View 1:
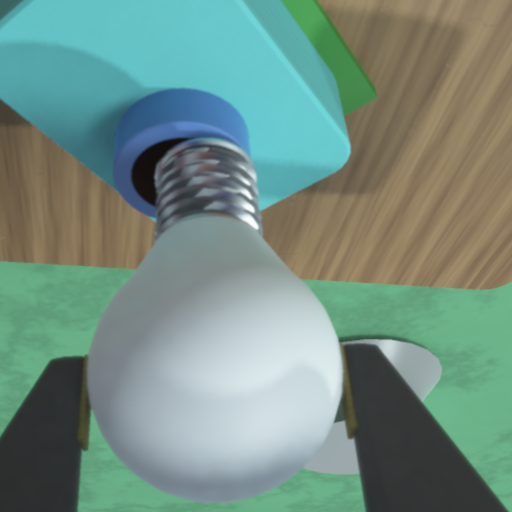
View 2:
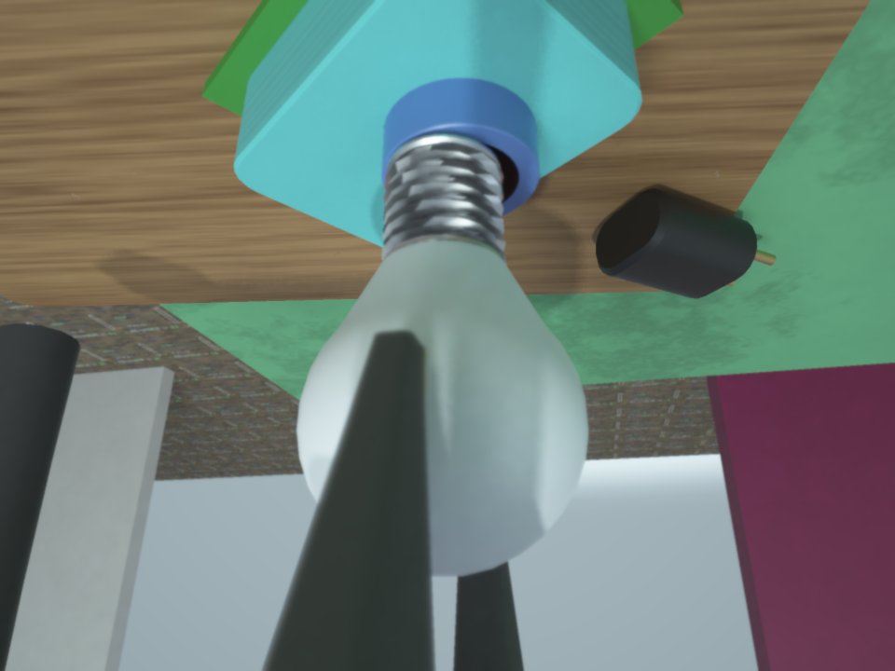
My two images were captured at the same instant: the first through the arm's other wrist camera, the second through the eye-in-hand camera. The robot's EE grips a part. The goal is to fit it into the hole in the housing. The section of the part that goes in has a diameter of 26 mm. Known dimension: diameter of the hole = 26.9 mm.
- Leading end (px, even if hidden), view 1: (205, 173)
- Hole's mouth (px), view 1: (183, 177)
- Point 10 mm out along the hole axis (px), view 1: (183, 206)
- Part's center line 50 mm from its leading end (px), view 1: (213, 342)
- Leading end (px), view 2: (443, 171)
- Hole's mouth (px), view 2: (460, 180)
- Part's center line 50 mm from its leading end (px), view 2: (443, 387)
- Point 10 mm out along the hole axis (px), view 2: (460, 217)
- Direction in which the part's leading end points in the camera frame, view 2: [0.00, -0.92, 0.40]
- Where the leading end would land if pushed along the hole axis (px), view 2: (443, 165)
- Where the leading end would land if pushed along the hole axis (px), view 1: (205, 169)

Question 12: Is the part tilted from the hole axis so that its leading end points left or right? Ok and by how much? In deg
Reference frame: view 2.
0°

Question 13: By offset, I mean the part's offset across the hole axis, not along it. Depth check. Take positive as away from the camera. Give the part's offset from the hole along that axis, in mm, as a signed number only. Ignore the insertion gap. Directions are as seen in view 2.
-5.3

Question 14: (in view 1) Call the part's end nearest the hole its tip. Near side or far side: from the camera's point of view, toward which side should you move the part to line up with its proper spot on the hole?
Far side
